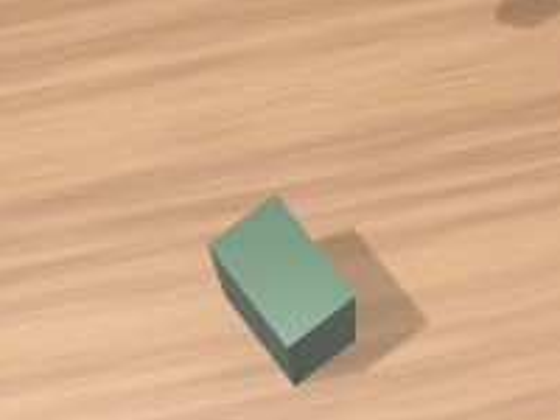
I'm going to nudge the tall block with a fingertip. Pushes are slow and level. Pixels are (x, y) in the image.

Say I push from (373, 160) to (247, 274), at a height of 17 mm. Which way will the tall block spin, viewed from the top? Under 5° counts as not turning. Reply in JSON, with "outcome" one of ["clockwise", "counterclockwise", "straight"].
{"outcome": "counterclockwise"}
